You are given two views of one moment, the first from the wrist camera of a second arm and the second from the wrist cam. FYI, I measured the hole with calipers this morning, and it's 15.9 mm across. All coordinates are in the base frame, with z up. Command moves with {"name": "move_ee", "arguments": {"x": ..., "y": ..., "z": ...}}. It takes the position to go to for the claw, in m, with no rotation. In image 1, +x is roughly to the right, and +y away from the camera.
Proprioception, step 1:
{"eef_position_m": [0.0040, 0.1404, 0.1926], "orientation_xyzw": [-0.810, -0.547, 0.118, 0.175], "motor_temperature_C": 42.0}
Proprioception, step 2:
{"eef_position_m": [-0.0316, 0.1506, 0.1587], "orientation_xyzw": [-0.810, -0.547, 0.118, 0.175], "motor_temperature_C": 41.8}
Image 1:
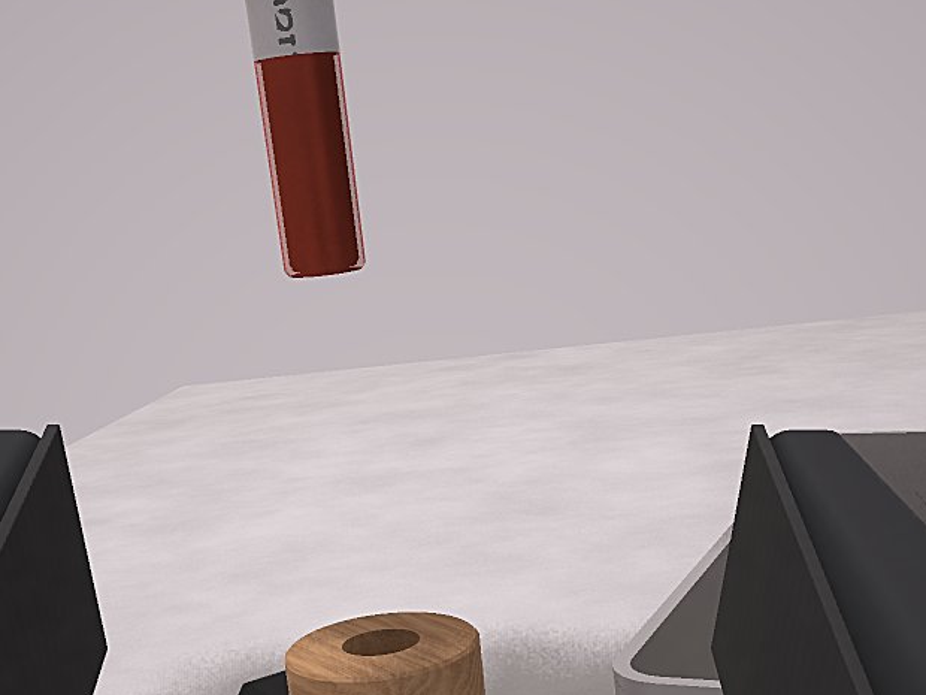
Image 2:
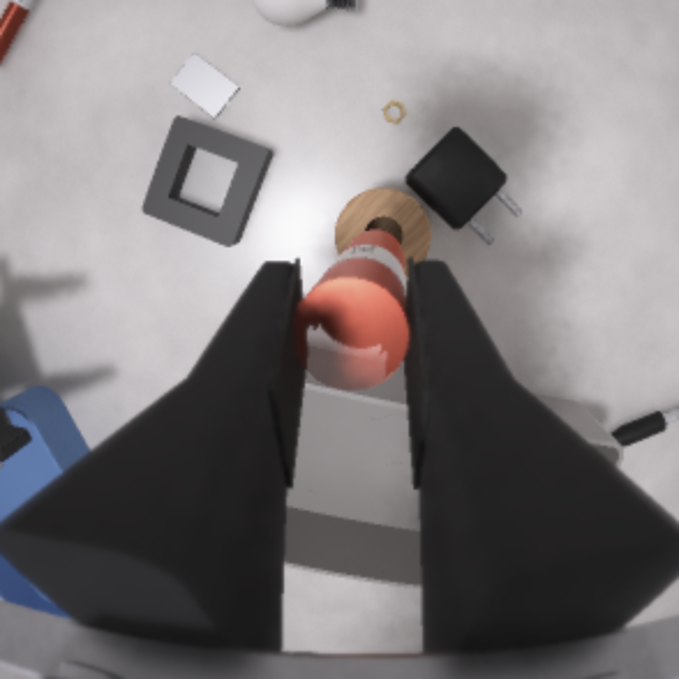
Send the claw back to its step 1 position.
{"name": "move_ee", "arguments": {"x": 0.0040, "y": 0.1404, "z": 0.1926}}
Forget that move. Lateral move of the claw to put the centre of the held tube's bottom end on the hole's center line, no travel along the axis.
{"name": "move_ee", "arguments": {"x": -0.0296, "y": 0.1548, "z": 0.1587}}
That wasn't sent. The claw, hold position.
{"name": "move_ee", "arguments": {"x": -0.0316, "y": 0.1506, "z": 0.1587}}
